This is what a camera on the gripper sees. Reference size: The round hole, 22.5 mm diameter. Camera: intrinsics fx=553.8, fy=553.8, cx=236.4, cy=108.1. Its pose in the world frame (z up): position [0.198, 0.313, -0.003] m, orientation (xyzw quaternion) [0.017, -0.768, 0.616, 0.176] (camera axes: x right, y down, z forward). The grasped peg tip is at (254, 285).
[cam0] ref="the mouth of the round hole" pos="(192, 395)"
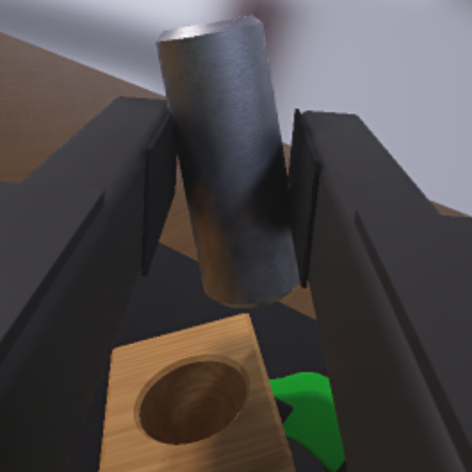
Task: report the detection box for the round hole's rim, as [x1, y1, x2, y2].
[138, 357, 245, 440]
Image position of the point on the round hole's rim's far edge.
(187, 360)
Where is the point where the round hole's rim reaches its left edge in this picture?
(138, 411)
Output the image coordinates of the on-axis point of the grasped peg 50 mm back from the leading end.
(213, 57)
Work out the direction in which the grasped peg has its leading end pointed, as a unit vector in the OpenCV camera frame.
[0.17, 0.97, 0.16]
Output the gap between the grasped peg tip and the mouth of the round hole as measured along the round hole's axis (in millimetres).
15.8 mm
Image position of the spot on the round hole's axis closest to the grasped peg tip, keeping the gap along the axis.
(175, 329)
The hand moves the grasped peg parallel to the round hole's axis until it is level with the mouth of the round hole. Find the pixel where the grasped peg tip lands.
(267, 347)
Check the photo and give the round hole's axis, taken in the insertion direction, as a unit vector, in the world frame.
[-0.47, 0.05, -0.88]
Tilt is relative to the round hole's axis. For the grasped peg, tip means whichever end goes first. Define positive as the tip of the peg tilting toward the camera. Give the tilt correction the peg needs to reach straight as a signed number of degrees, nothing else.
-4
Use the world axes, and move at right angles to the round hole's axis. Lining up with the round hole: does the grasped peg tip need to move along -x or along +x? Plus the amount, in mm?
+x, 16.1 mm
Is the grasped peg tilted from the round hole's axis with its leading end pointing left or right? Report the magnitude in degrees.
Left, 2°
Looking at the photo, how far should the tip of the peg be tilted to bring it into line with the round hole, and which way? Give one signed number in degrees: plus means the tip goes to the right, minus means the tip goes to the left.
2°
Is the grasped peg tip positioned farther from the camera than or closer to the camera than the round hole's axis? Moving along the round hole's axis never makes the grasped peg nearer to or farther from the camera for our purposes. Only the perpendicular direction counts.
Farther
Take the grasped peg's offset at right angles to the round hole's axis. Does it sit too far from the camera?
Yes.
